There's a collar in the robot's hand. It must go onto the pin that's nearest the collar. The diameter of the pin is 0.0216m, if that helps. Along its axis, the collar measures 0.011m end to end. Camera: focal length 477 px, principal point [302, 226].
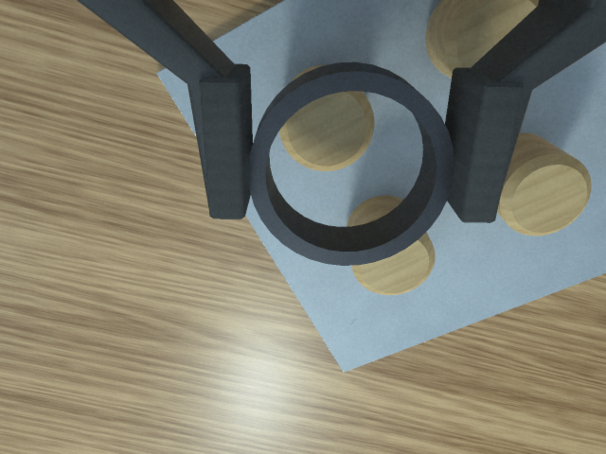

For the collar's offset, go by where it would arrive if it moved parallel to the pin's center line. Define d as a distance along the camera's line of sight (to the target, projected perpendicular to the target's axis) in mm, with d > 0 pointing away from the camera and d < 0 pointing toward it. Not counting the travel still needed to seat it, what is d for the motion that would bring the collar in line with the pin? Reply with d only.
-3.6

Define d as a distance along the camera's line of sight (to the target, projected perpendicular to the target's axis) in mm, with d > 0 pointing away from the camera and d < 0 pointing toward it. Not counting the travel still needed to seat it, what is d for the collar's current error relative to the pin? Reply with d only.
3.6

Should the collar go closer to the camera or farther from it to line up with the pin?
Closer

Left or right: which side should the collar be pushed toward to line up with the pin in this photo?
left

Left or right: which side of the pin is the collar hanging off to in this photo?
right

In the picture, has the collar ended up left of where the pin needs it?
No
